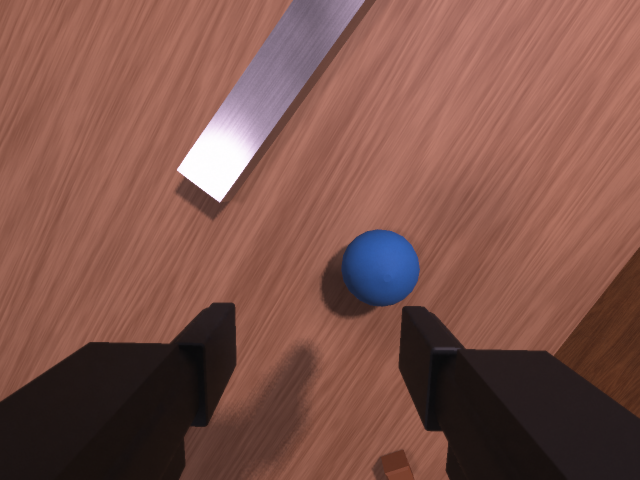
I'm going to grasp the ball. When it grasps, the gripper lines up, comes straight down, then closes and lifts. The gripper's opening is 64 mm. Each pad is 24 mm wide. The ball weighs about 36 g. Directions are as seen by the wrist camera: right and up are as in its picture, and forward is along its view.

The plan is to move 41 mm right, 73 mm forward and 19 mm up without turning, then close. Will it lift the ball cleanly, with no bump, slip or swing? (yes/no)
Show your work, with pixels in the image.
Open fingertips: (332, 268) and (435, 270)
Their height above the table: 29 mm
Way in: clear.
The fingers overlap it by 20 mm from their tips.
Width at the pads: 46 mm
Once gripped, the pads press on it about 10° from head-on.
Weight: about 36 g
Center of mass: (379, 267), 1 mm horizontally from the middle of where it's gripped
The pads can hold that.
Answer: yes
